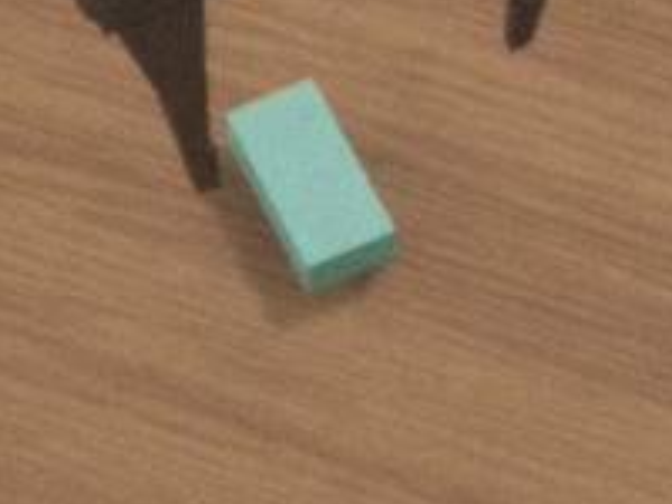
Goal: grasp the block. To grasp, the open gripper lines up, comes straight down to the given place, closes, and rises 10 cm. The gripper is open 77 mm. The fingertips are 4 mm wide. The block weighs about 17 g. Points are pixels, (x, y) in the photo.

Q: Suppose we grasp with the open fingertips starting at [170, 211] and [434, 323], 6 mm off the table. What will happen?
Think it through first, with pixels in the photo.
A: Way in: clear.
The fingers overlap it by 9 mm from their tips.
They only catch its edge, so the first finger pushes it aside.
Answer: A finger catches its edge, and pushes it aside.
